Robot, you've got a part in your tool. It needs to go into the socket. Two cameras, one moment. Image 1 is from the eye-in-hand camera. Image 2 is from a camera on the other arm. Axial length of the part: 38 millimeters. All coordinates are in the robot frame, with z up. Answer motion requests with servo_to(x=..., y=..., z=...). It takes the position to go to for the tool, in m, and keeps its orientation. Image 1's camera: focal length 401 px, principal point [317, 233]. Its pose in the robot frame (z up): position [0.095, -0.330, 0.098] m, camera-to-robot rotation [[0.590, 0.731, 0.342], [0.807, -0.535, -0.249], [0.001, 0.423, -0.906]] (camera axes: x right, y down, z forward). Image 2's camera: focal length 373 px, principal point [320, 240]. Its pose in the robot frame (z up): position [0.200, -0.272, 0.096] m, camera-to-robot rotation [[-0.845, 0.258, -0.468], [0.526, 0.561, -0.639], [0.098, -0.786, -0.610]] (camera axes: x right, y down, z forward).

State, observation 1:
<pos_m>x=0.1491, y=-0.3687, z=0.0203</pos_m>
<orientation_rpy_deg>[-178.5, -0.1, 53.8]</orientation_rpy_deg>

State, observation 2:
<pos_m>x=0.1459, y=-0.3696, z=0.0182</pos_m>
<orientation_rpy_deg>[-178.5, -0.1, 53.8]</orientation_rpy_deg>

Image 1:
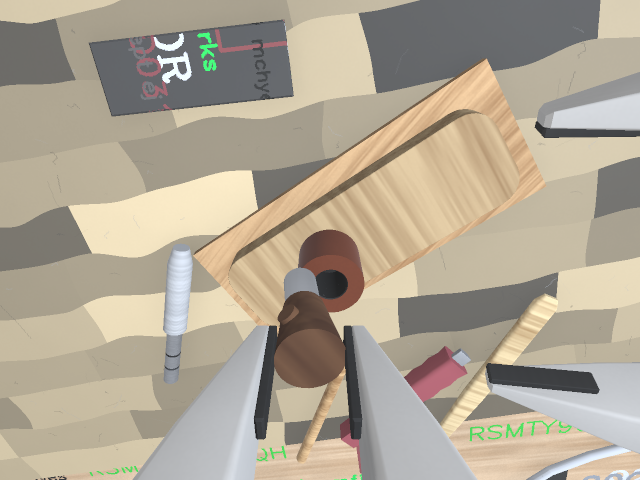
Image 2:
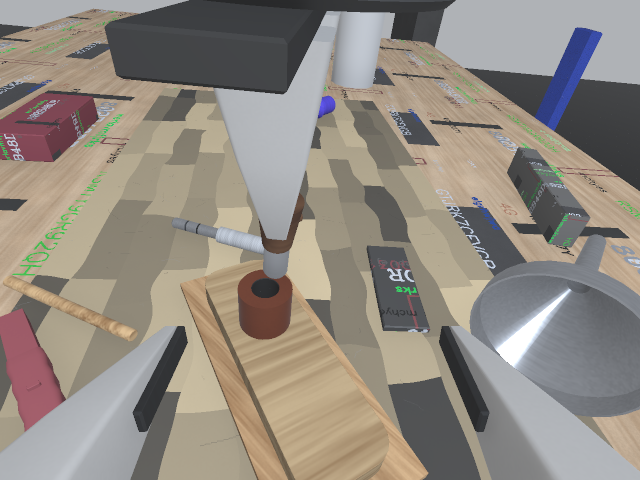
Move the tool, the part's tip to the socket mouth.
servo_to(x=0.1535, y=-0.3629, z=0.0175)
